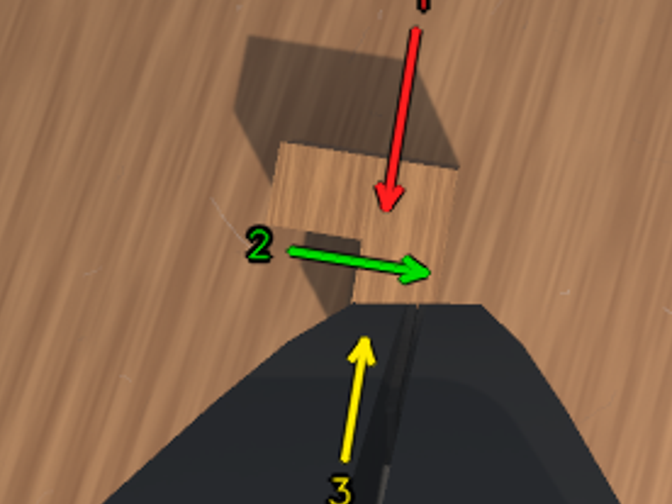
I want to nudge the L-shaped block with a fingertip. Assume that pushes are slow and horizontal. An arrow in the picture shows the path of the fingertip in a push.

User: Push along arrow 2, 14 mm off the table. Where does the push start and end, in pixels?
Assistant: From [291, 251] to [424, 272]

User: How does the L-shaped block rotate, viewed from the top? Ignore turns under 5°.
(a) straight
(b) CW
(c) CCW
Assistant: c
